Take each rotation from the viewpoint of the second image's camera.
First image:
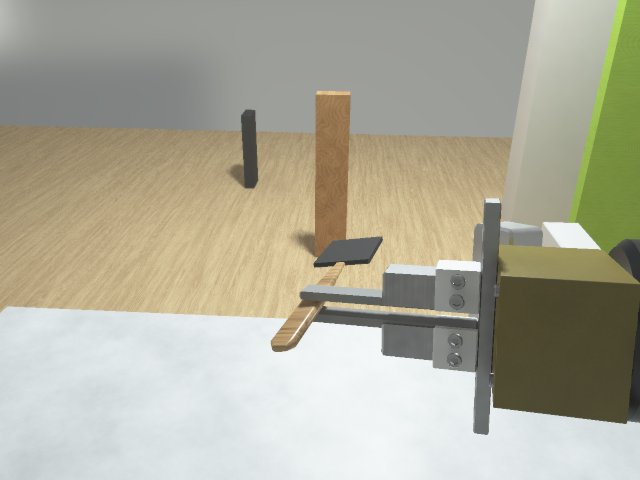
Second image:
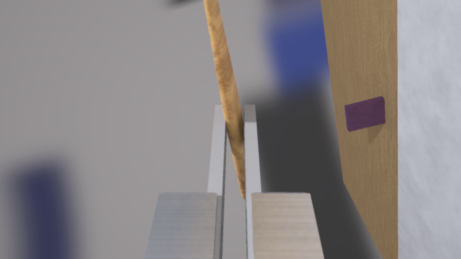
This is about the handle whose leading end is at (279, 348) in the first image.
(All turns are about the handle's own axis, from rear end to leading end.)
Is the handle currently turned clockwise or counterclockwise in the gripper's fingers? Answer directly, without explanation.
Clockwise
